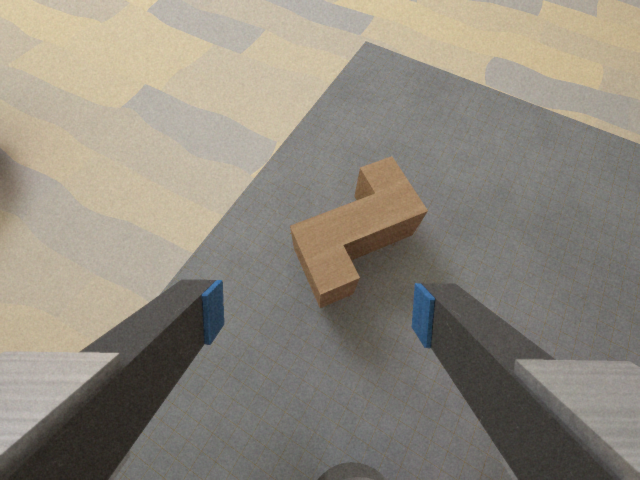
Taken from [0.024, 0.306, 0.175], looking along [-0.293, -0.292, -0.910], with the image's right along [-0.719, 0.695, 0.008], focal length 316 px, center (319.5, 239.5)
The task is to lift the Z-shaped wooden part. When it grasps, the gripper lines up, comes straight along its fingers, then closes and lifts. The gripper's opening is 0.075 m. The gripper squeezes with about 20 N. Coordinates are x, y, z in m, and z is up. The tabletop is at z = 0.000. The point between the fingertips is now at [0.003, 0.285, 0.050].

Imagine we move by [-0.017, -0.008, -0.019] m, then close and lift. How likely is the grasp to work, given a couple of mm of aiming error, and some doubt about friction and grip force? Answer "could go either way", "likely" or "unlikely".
could go either way

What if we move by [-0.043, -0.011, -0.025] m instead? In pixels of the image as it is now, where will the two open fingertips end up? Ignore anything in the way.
[290, 240] and [435, 243]

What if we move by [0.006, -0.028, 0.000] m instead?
[172, 264] and [351, 267]

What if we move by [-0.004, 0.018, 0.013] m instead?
[256, 322] and [472, 326]

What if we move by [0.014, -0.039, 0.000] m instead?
[141, 258] and [320, 261]
